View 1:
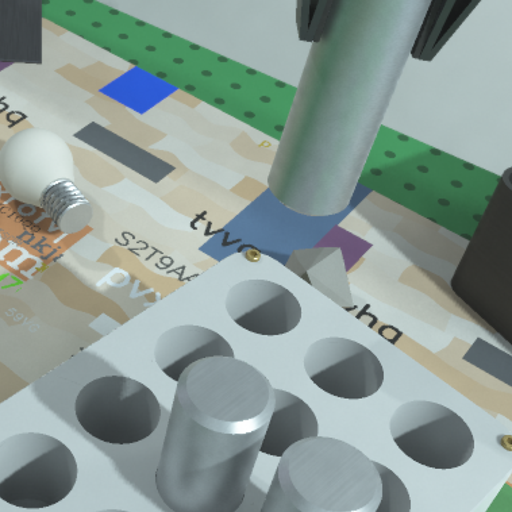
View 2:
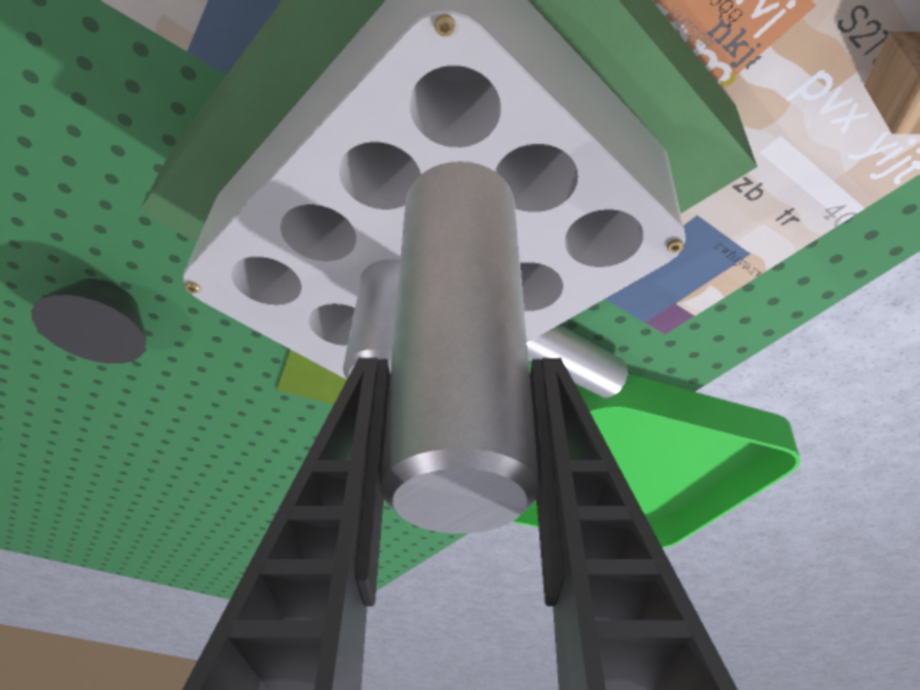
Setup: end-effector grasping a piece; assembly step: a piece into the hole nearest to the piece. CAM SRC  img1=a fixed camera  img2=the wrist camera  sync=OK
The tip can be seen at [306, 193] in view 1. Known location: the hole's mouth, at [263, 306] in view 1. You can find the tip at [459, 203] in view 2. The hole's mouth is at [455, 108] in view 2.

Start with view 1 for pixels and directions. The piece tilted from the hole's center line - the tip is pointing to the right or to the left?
left
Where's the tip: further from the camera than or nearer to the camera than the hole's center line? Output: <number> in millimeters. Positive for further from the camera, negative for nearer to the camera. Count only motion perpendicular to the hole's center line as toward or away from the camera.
4.8
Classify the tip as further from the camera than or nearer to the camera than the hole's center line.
further
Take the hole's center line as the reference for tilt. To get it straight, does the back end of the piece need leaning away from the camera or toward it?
Toward the camera
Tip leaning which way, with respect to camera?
Toward the camera.
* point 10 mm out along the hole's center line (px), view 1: [270, 283]
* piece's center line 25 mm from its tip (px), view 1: [334, 118]
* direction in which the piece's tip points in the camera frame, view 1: [-0.15, 0.70, 0.70]
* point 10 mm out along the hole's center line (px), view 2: [452, 131]
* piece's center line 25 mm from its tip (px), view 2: [459, 283]
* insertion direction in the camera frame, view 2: [0.06, -0.78, 0.62]
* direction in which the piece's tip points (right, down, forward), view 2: [0.00, -0.75, 0.66]
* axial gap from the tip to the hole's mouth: 42.1 mm
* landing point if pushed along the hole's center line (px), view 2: [469, 94]
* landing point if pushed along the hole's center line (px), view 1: [274, 298]
